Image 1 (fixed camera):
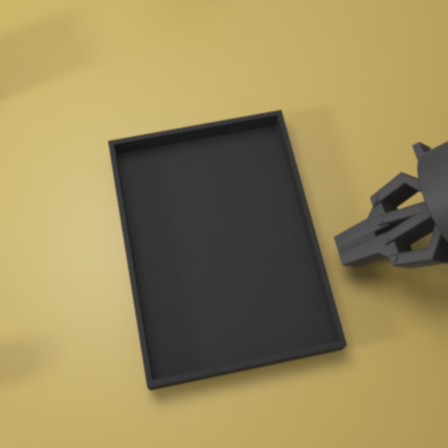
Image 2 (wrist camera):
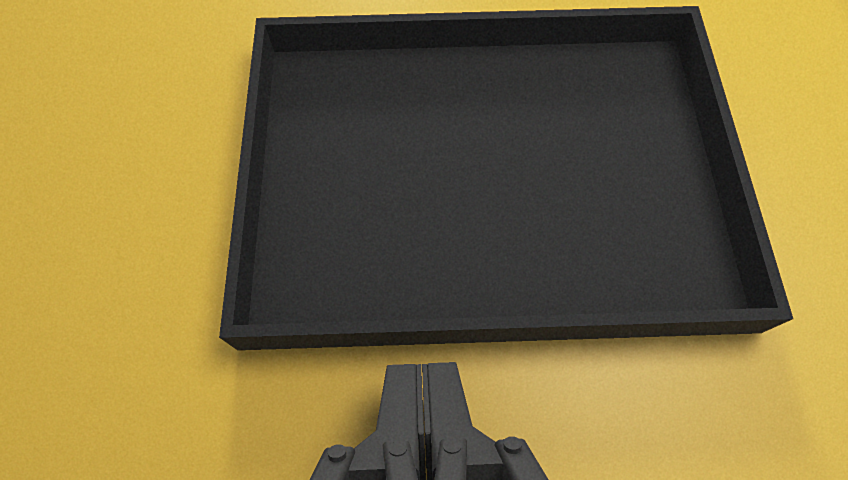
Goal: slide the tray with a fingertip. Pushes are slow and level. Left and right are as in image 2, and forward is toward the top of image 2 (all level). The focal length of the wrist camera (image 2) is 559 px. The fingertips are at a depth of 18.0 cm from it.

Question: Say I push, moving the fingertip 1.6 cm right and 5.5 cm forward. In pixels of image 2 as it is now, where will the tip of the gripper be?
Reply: (467, 237)

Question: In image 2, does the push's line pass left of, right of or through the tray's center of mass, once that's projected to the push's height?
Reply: Through it

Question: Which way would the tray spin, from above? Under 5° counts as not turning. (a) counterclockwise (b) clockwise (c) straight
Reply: c
